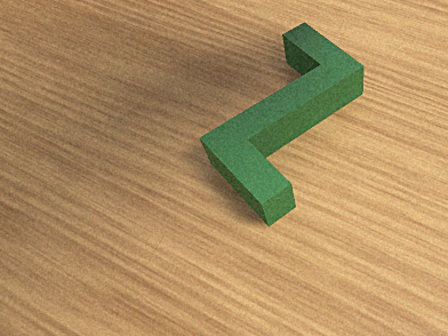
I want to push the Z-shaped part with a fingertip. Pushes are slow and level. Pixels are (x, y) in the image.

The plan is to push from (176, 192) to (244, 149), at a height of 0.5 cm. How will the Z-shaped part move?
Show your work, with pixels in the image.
In the image, it goes mostly right.
The center of mass is at (288, 113). Projected to the push's height, it's at (289, 120).
The push's line passes through the center of mass.
Pushing right, through the center of mass, slides it with almost no turn.
Answer: It slides along with almost no turn.
